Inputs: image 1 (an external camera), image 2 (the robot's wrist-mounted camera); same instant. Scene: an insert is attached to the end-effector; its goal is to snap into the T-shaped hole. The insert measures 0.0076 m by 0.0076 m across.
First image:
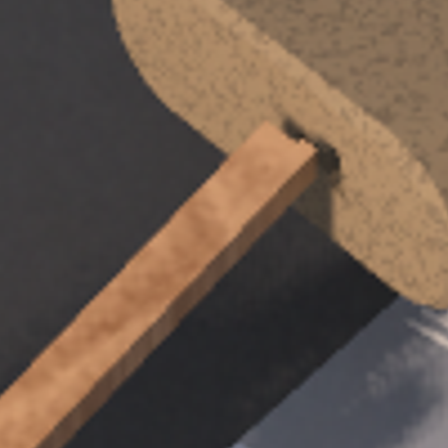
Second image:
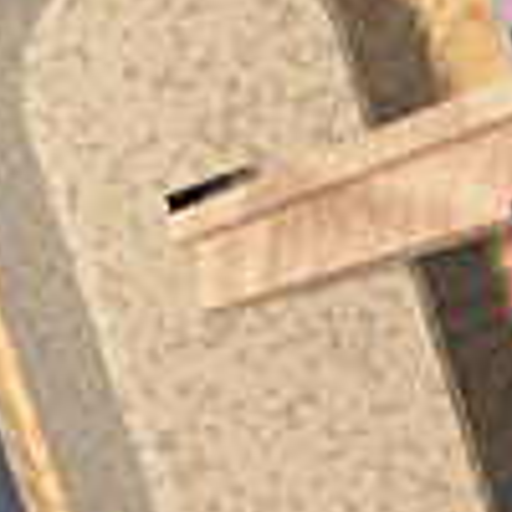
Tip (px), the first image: (290, 144)
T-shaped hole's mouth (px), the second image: (226, 225)
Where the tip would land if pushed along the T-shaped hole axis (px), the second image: (207, 261)
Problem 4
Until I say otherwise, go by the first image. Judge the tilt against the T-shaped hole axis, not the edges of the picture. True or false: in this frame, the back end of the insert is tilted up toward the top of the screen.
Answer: False
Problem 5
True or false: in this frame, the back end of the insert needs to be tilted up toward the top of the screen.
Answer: True
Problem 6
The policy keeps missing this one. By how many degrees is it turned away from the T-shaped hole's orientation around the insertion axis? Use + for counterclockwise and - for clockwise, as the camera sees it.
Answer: -19°
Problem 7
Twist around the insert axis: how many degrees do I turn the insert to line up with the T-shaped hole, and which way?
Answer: 19°, counterclockwise
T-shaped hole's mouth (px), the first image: (320, 158)
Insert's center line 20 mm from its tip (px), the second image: (317, 227)
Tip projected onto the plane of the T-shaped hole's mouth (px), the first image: (306, 134)
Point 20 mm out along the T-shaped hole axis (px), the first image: (186, 242)
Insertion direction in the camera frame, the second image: [-0.42, -0.03, 0.91]
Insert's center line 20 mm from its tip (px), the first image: (180, 261)
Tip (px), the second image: (215, 263)
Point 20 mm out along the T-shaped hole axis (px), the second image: (301, 243)
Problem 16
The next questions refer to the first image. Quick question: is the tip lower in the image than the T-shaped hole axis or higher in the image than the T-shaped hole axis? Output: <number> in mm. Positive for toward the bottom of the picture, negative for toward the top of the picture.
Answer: -3
